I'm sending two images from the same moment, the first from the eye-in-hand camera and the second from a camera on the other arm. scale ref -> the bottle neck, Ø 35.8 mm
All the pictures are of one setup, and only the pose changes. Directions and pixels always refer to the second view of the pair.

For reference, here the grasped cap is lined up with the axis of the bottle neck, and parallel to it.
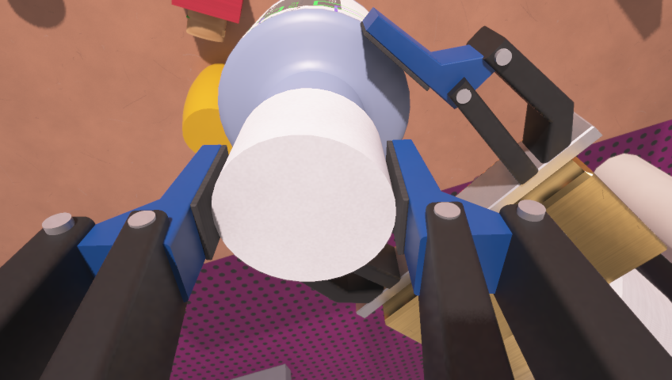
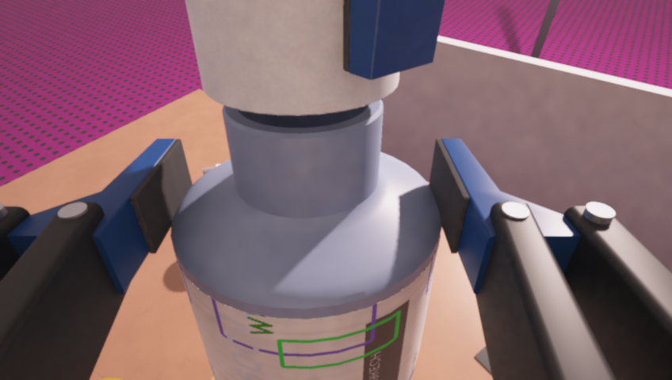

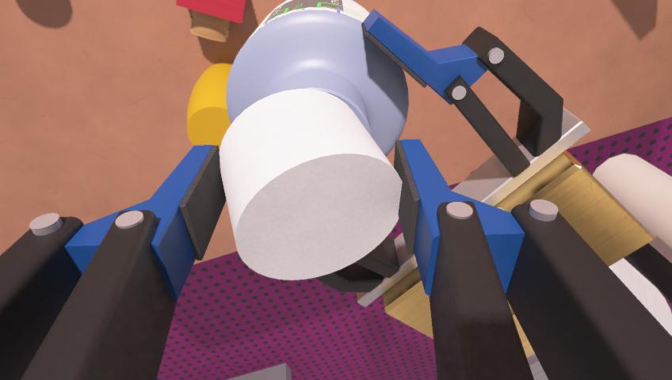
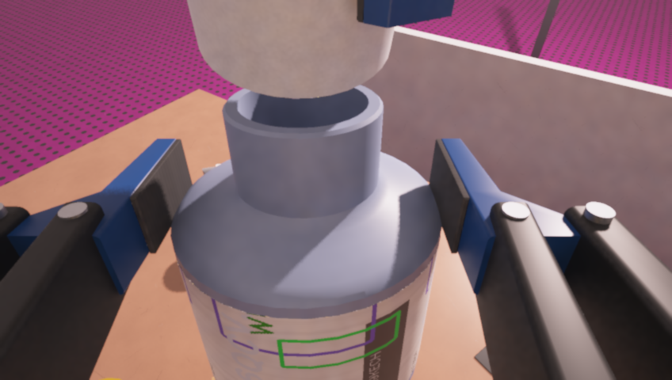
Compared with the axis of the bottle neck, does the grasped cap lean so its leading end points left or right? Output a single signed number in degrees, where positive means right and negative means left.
-2

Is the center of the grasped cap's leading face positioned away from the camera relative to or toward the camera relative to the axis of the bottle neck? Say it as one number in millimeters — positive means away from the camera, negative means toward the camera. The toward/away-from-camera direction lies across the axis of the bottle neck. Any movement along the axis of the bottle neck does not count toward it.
+6.2

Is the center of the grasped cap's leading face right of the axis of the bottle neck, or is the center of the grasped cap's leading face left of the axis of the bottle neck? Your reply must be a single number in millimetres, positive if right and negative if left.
-0.7
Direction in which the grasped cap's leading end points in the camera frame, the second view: [-0.08, 0.58, 0.81]
